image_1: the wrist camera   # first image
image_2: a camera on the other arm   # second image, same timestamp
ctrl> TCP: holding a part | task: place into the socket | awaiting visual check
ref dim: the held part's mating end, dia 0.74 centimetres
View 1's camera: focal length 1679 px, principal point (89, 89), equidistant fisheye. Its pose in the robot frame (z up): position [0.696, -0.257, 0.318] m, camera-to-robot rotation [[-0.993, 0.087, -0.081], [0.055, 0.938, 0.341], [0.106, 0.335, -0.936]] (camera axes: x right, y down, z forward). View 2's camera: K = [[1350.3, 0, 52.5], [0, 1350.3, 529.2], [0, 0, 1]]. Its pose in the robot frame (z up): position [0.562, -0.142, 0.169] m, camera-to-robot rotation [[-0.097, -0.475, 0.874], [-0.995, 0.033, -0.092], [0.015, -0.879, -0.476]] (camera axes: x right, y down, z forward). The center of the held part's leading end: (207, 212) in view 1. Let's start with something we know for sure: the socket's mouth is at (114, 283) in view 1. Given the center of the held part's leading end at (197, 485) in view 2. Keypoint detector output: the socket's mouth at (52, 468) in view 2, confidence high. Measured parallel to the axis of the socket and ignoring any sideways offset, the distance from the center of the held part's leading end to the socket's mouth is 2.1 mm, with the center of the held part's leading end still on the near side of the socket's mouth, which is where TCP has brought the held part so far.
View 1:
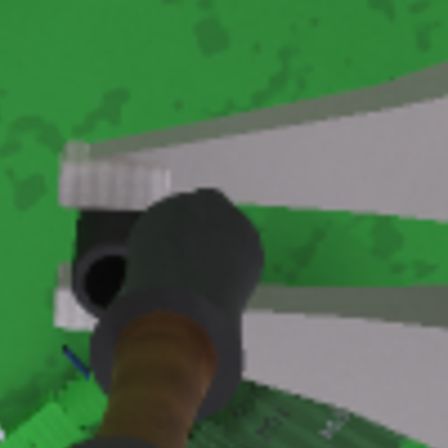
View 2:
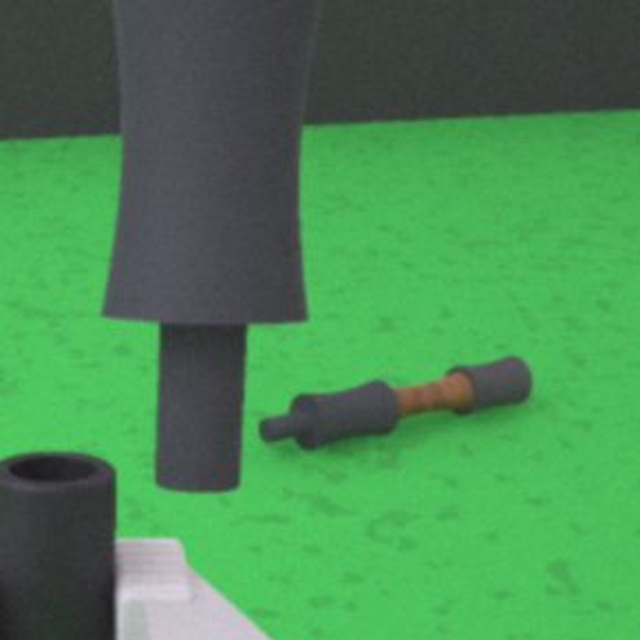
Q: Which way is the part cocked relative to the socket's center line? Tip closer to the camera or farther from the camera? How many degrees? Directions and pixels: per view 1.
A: farther, 1°

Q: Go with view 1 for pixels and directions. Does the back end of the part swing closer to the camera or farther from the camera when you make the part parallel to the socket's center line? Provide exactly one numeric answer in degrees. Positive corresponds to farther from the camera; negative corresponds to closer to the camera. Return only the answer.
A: 1

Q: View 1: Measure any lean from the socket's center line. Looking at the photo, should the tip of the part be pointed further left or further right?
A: It should be pointed further left.

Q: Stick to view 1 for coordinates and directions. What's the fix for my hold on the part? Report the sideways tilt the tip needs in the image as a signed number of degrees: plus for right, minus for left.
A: -8°

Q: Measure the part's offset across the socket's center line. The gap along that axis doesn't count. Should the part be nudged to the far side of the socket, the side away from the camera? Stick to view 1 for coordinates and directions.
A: Yes

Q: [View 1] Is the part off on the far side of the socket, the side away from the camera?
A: No
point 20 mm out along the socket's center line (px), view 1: (110, 354)
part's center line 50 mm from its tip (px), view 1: (155, 393)
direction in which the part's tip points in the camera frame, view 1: [0.18, -0.32, 0.93]
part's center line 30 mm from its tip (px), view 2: (211, 123)
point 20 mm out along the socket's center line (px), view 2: (52, 255)
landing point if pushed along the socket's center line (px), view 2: (196, 509)
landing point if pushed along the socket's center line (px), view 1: (207, 205)

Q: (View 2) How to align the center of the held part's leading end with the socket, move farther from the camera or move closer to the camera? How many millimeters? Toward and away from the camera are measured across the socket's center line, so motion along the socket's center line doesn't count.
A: farther, 11 mm
